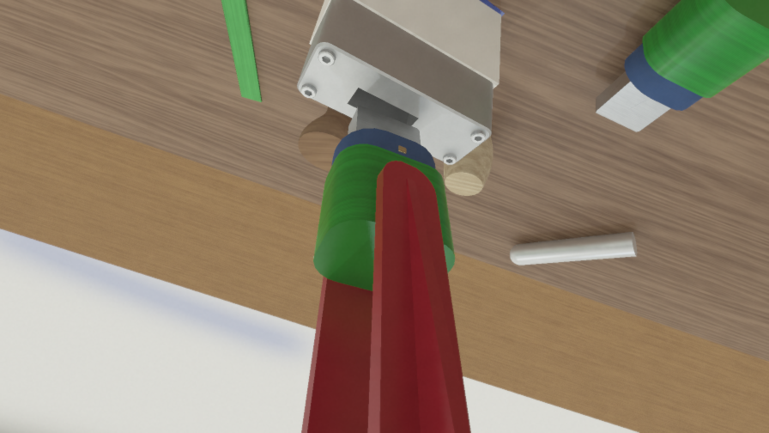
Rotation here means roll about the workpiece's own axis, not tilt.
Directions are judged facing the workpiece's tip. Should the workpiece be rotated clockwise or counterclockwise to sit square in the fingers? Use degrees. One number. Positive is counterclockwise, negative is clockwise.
+5
